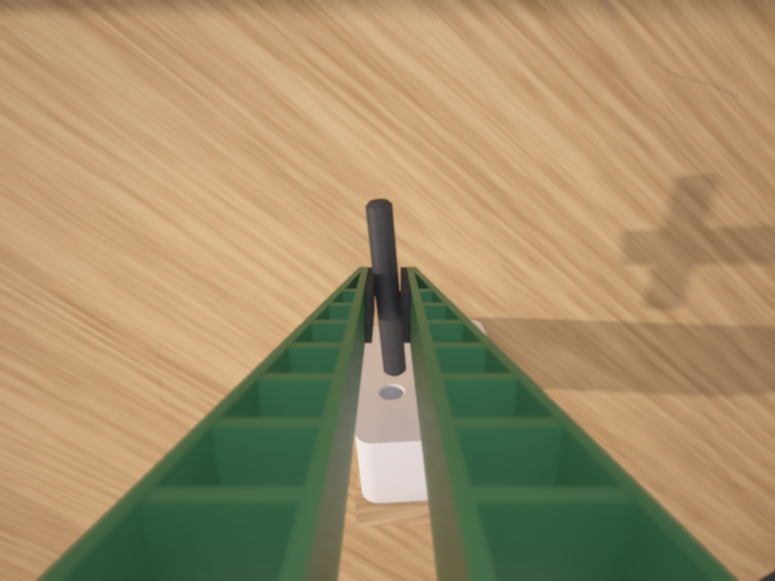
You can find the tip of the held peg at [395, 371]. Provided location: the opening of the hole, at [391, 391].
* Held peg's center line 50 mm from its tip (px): [381, 232]

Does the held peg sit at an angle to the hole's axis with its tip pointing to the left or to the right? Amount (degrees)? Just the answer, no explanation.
Right, 1°

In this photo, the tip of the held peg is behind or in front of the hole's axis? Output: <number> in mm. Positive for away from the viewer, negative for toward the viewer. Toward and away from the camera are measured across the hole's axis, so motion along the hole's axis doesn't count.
-4.3

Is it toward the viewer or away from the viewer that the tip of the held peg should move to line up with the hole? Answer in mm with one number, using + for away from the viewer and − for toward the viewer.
4.3
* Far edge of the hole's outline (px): [391, 384]
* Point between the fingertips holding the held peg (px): [387, 288]
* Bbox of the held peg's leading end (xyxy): [387, 367, 403, 376]
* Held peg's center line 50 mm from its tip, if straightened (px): [385, 230]
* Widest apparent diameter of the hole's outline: 24 px
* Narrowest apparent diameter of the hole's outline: 14 px
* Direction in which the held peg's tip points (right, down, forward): [0.09, 0.90, 0.42]

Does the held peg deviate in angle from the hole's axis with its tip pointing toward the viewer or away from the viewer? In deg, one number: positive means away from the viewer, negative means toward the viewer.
3

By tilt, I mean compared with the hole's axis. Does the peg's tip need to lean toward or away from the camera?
It needs to lean toward the camera.

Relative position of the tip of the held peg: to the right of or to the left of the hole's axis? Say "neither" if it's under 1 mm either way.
Right
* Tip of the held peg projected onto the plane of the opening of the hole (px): [397, 398]
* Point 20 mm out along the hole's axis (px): [387, 343]
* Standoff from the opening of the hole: 11.1 mm
